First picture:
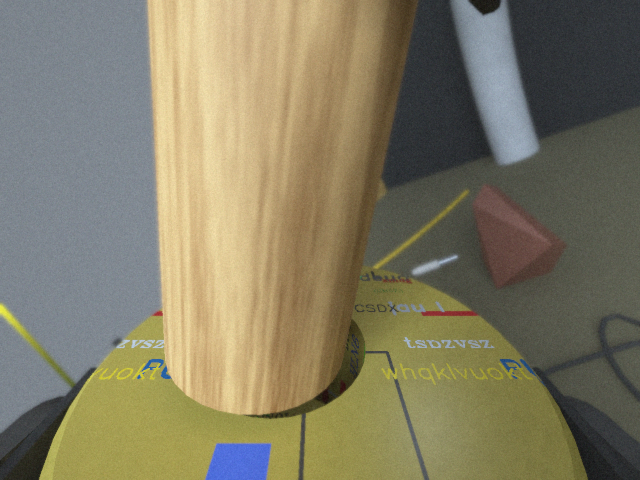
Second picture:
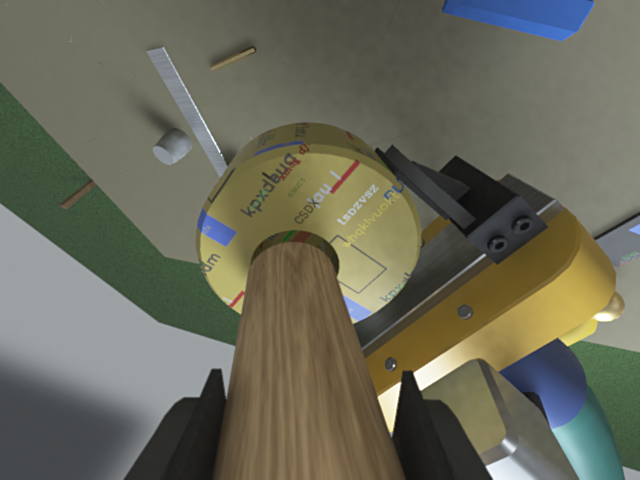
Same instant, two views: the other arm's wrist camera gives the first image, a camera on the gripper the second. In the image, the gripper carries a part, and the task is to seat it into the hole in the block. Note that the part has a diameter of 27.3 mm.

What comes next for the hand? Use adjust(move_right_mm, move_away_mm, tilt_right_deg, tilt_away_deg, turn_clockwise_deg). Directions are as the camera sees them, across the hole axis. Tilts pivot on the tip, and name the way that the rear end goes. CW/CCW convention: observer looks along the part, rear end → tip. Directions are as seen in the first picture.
adjust(3.6, 0.6, -8, 0, 0)
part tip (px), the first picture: (260,336)
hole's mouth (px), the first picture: (282,341)
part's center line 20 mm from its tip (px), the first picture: (270,218)
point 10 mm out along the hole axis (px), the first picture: (280,289)
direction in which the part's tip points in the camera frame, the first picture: [-0.14, 0.93, 0.33]
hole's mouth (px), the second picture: (295,268)
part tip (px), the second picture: (292,281)
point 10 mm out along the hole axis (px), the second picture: (295,290)
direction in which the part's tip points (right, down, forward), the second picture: [-0.12, -0.41, 0.90]
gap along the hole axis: 2.0 mm
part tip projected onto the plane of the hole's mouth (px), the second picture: (292,277)
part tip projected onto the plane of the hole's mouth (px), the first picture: (261,346)
